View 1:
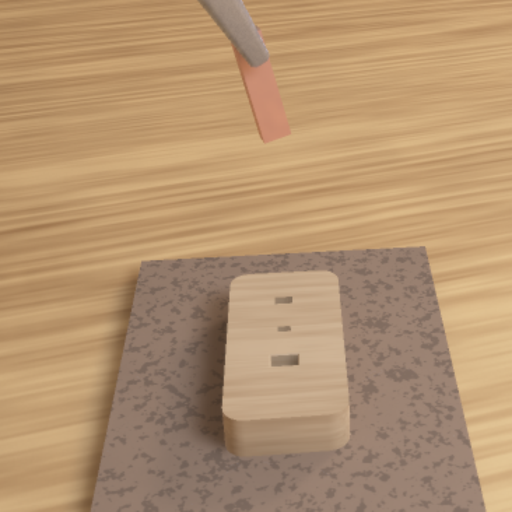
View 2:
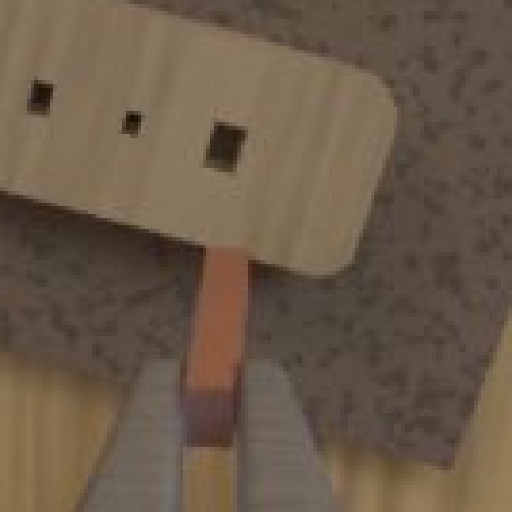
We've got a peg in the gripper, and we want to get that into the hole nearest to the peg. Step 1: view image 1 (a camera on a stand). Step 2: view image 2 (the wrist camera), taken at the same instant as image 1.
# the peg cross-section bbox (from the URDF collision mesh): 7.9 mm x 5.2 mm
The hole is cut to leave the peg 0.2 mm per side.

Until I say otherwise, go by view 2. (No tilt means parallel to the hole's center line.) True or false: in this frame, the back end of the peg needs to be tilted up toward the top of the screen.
True

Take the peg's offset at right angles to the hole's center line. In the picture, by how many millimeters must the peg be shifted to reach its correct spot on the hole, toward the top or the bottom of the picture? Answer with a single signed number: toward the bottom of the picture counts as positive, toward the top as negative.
+1.1 mm

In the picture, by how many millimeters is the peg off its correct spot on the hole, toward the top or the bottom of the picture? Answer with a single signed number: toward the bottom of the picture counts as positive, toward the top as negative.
-1.1 mm

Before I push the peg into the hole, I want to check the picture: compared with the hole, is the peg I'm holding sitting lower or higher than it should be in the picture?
higher

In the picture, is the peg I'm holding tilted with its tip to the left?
No

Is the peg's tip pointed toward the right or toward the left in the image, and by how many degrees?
Toward the right, 4°

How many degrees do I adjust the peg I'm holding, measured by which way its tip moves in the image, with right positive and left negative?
-4°

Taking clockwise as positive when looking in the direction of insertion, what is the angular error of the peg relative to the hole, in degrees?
-15°
